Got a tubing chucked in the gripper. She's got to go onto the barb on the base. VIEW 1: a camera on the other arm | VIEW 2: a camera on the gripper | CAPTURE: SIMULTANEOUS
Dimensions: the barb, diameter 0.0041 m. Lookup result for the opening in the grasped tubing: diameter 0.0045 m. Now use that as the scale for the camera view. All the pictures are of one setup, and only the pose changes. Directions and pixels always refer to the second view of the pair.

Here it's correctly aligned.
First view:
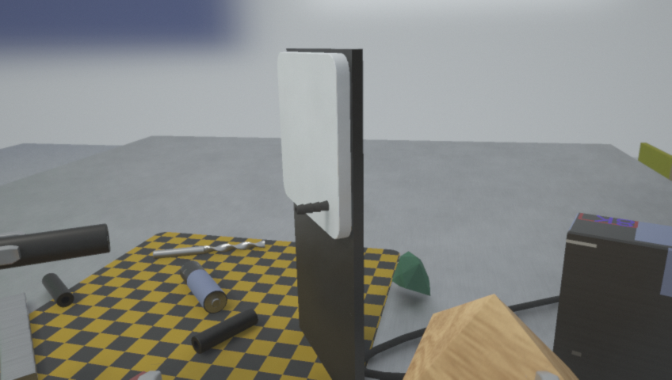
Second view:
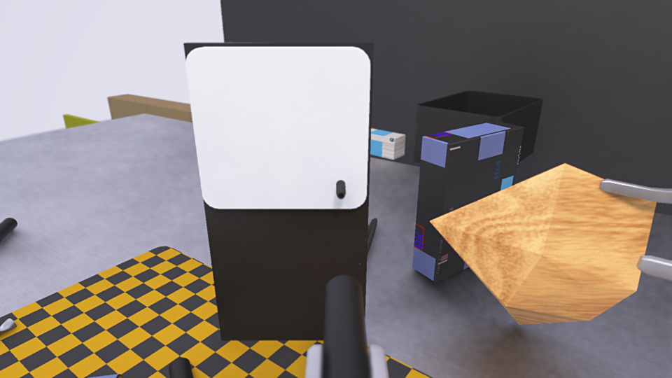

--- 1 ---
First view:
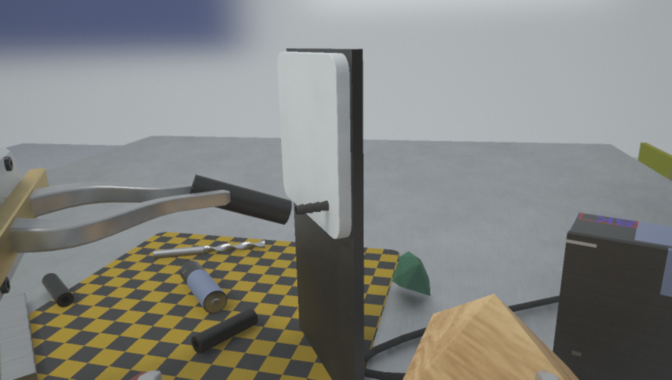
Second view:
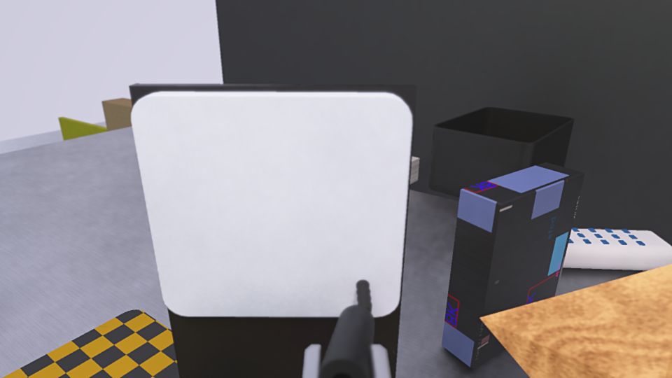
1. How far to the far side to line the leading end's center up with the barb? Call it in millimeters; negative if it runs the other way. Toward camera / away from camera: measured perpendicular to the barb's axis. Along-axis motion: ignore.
-1.1
